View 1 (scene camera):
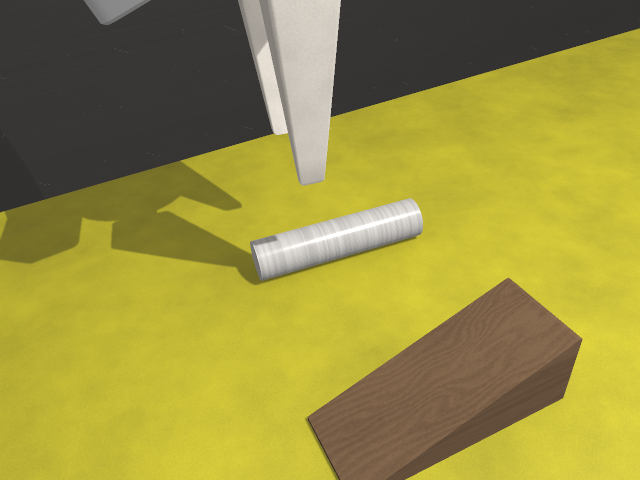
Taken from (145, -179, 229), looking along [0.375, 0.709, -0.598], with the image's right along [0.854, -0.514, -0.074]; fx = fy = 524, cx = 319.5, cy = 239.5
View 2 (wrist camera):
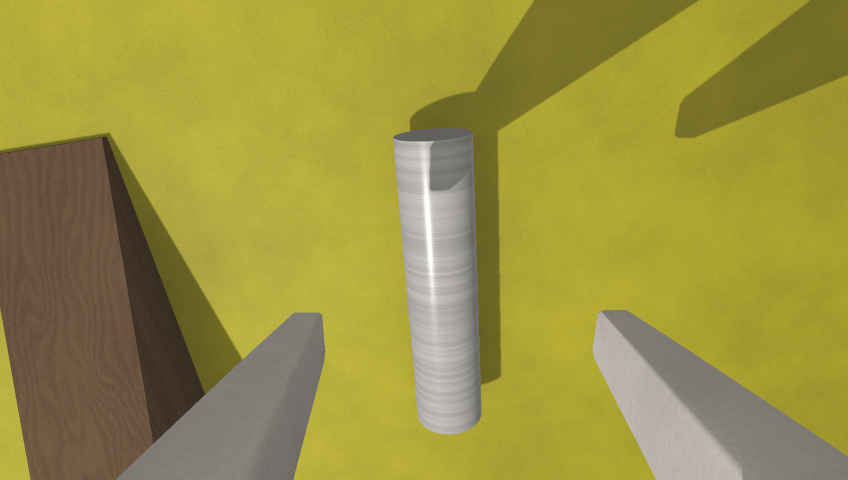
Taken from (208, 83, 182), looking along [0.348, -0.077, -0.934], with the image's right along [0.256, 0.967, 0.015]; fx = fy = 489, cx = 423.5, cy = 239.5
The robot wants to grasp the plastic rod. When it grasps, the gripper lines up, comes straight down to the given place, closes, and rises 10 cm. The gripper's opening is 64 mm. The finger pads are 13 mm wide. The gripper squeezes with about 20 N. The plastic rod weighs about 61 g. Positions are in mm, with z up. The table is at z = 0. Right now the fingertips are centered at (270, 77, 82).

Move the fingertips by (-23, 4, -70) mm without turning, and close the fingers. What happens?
It's held firmly, and lifts cleanly.

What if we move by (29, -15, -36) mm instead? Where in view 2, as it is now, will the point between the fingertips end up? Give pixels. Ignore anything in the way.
(426, 357)

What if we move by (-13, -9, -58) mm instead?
(410, 215)
